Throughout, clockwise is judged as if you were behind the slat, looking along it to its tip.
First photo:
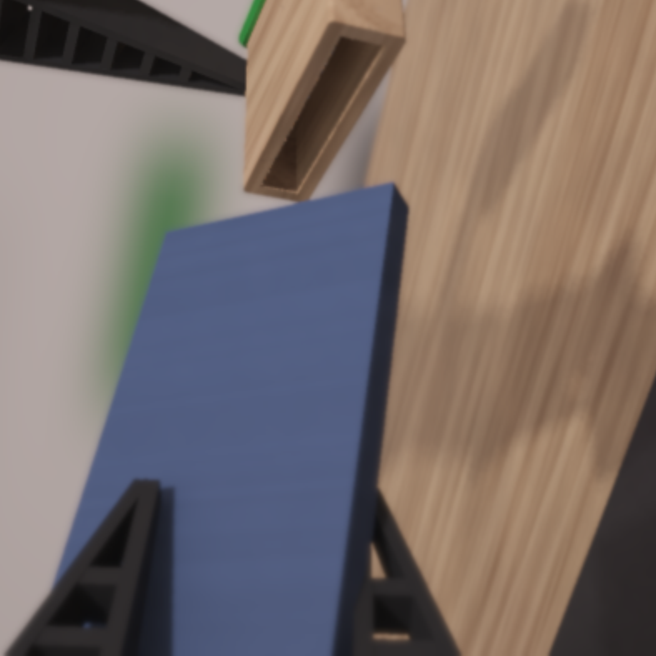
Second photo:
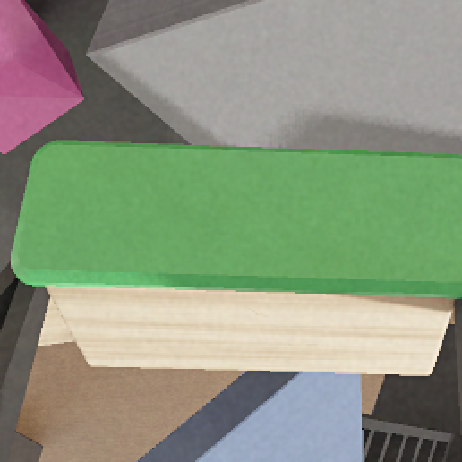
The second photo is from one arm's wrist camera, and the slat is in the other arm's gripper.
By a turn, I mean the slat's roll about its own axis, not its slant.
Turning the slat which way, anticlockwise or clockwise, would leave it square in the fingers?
Clockwise
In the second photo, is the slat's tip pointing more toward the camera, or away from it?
Toward
